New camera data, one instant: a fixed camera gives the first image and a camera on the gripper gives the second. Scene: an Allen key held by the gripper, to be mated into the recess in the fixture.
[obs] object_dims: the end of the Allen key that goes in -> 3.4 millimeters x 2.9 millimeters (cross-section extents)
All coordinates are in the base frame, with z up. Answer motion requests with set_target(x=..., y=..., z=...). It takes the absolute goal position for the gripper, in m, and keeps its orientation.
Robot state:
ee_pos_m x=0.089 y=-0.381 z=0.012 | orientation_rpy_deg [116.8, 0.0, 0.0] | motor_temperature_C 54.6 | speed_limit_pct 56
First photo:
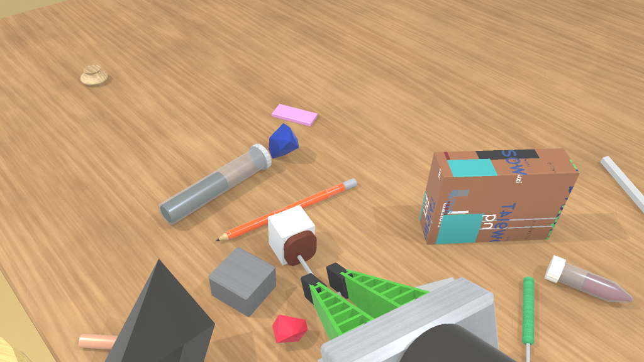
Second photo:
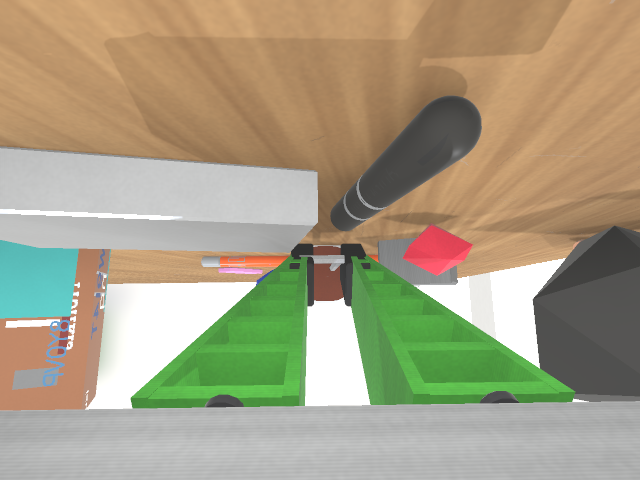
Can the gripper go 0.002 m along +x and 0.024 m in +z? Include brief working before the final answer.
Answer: Now at x=0.089 y=-0.381 z=0.012
Move by x=0.002 y=0.000 z=0.024
x: 0.089 + 0.002 = 0.091
y: -0.381 + 0.000 = -0.381
z: 0.012 + 0.024 = 0.036
Answer: set_target(x=0.091, y=-0.381, z=0.036)
